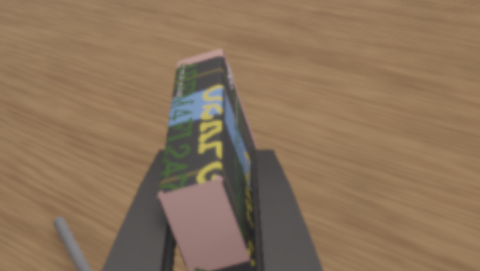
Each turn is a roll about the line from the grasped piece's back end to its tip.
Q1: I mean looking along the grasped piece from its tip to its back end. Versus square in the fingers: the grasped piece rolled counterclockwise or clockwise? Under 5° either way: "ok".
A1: Clockwise
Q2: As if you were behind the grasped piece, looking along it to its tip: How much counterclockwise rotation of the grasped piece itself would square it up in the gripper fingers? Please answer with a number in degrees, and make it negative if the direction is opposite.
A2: -18
